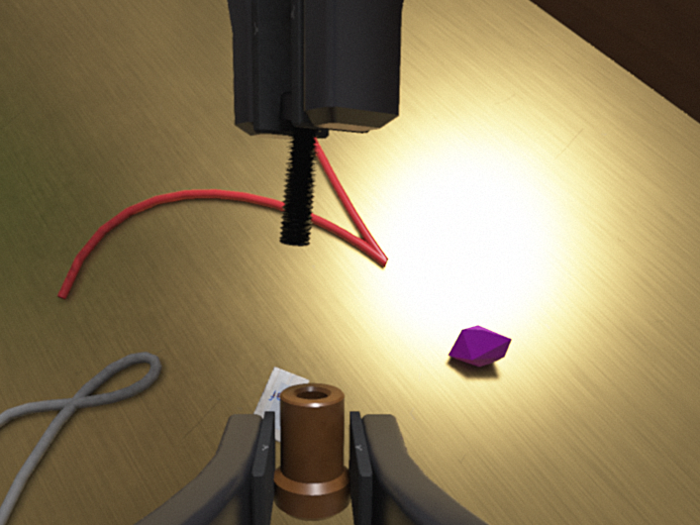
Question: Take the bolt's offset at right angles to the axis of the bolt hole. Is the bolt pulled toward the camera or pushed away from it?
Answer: pulled
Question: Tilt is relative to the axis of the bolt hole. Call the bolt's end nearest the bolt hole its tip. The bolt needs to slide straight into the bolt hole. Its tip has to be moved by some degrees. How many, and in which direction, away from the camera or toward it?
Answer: 6 degrees, toward the camera.
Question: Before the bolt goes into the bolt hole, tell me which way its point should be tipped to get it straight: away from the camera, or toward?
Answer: Toward
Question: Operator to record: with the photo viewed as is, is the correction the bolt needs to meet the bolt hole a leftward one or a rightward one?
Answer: Rightward
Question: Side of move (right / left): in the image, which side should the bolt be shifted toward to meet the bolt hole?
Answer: Right
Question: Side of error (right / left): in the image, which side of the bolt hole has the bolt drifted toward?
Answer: Left
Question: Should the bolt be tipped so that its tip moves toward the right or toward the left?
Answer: Its tip should move toward the right.
